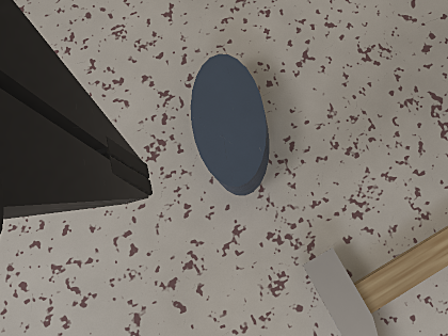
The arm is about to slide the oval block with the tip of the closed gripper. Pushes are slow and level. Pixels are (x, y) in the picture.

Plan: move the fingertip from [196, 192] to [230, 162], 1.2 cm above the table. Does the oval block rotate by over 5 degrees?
Yes.
